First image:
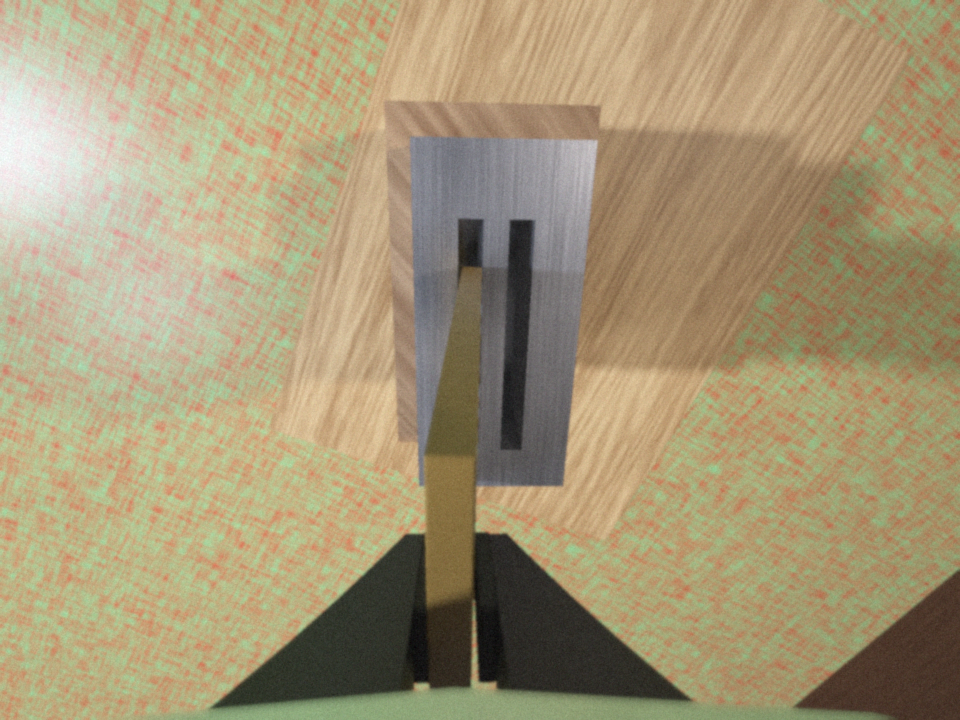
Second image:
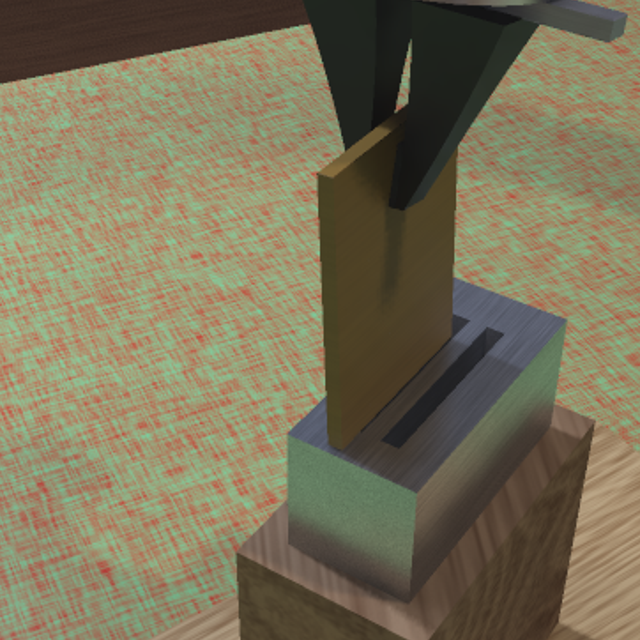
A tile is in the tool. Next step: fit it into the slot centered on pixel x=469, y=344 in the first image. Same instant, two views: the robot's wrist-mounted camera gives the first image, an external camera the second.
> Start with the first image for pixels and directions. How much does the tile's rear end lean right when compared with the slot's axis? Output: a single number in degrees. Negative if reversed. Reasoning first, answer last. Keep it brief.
Leading end at (470, 382)
50 mm back along its center line: (463, 483)
If it were straight, that would be at (475, 483)
The difference has a component of 11.9 px left
At about 5.0 px/mm, that's 11.9 / 5.0 = 2.4 mm
Its rear end leans asin(2.4 / 50) = 3° that way, so its leading end points right
So: -3
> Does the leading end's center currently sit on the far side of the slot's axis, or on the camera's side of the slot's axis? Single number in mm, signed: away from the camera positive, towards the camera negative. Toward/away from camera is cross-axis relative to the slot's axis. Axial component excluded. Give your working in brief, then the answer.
The first image: leading end at (470, 382), slot at (469, 344)
The second image: leading end at (392, 388), slot at (409, 369)
Let g be the gap along the axis, d the offset away from the first image's camera, and s the offset to the right in the first image
s ≈ -0.2 mm
In the first image it looks 11.0 mm out along the axis: 0.33 g + 0.94 d = 11.0
In the second image it looks -6.3 mm out along the axis: 0.78 g - 0.57 d - 0.26 s = -6.3
Solving: g = 0.3 mm, d = 11.6 mm
So: +11.6
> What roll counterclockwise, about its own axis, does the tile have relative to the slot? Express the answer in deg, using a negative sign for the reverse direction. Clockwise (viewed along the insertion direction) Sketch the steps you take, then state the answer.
Across its leading end, its midline runs from (461, 382) to (479, 382)
Matched to the slot, that would run from (461, 382) to (479, 382)
So it's rolled about 0°
So: 0
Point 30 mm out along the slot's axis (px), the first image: (471, 388)
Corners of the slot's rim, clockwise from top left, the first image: (458, 218), (484, 218), (478, 449), (456, 449)
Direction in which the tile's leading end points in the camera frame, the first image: [0.02, -0.37, 0.93]
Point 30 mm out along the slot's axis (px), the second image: (414, 294)
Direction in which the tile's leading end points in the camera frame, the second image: [0.02, 0.79, 0.61]
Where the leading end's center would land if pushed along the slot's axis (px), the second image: (392, 389)
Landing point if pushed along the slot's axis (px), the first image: (470, 381)
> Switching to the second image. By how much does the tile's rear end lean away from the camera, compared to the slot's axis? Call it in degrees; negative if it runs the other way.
+1
